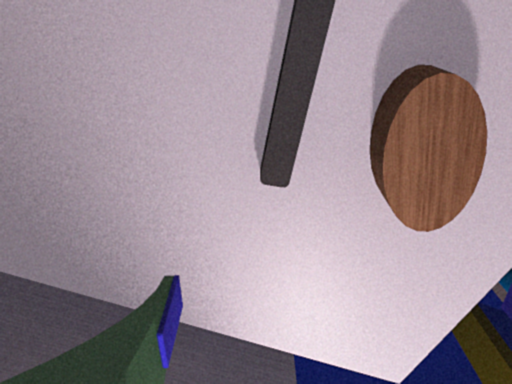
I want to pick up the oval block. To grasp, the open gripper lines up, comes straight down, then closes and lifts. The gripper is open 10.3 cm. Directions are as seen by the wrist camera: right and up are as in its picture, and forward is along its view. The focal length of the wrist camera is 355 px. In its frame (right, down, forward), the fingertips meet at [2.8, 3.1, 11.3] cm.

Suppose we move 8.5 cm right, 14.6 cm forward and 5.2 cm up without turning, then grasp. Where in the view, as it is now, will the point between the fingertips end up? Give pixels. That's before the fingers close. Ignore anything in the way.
[410, 163]

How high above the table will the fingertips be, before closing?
1.4 cm

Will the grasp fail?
No.

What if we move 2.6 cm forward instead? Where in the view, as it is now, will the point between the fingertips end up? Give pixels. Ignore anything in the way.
[327, 272]

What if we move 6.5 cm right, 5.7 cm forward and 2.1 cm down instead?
[451, 300]

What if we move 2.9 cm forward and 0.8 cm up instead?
[327, 251]
